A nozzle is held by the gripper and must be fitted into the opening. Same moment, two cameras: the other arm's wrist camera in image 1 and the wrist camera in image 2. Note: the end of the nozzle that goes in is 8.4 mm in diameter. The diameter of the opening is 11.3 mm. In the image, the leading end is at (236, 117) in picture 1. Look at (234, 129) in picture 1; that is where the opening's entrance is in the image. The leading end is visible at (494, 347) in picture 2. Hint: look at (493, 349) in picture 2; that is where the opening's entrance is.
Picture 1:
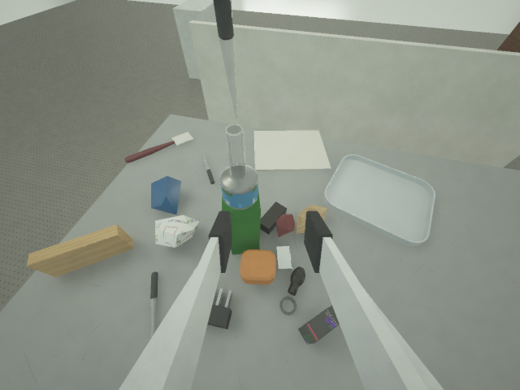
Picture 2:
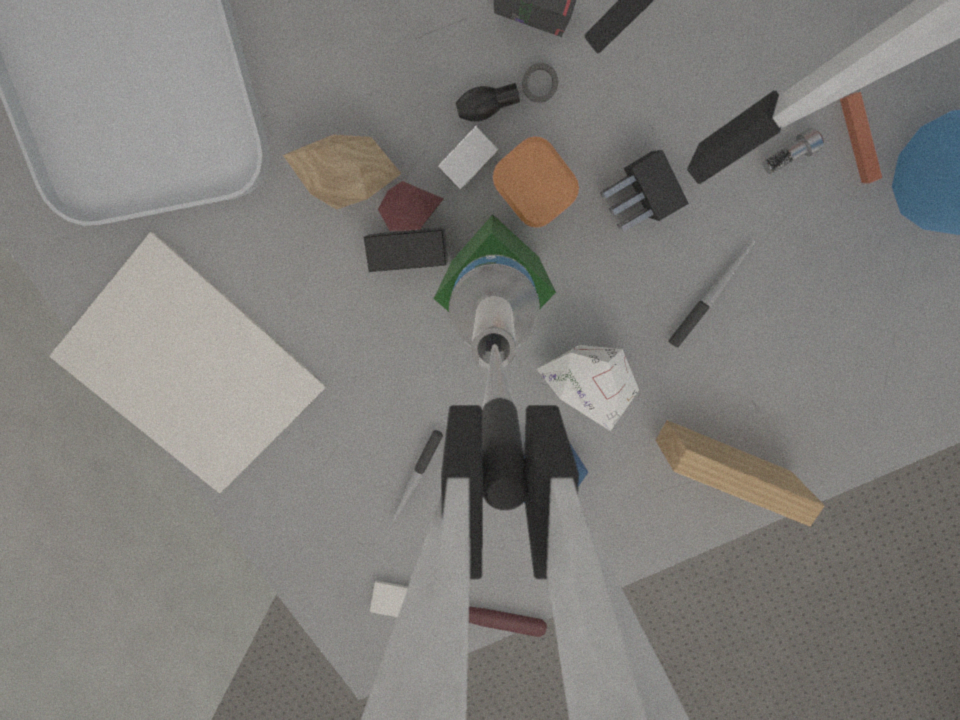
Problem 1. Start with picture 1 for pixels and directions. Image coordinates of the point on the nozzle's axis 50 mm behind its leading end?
(226, 38)

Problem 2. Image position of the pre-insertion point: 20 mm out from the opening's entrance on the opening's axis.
(231, 106)

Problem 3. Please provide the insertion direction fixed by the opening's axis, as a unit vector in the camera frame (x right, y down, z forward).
[-0.02, 0.60, 0.80]

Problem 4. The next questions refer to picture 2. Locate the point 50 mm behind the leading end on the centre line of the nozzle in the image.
(499, 412)

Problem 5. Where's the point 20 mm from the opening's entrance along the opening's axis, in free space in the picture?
(493, 367)

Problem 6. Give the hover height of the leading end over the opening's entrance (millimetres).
12.6 mm

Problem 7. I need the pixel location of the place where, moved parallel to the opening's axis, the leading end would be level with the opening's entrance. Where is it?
(494, 336)

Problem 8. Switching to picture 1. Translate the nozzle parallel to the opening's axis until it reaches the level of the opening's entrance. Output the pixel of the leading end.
(237, 132)

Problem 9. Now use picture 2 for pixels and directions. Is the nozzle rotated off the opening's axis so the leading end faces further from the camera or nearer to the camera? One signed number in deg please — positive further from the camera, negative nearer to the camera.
-2

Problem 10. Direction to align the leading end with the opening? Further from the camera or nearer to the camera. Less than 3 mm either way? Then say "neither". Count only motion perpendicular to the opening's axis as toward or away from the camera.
Further

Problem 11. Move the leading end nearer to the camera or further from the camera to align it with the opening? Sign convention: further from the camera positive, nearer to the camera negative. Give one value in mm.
4.4

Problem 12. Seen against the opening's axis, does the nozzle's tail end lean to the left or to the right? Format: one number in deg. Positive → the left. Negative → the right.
-1

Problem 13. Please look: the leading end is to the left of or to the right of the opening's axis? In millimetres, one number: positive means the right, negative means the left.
0.3
